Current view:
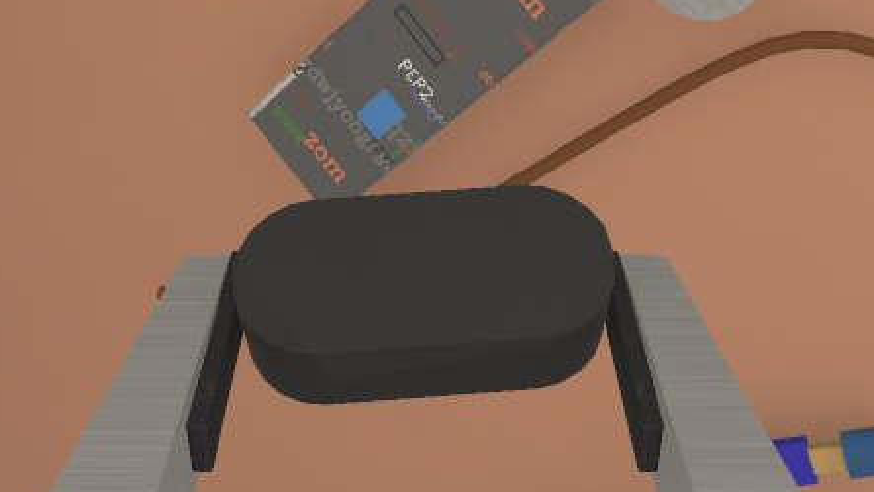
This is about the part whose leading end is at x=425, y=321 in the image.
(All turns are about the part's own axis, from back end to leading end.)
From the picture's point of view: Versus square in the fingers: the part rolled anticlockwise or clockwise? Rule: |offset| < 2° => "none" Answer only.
anticlockwise
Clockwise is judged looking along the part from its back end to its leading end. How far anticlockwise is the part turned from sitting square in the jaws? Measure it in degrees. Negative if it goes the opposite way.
4
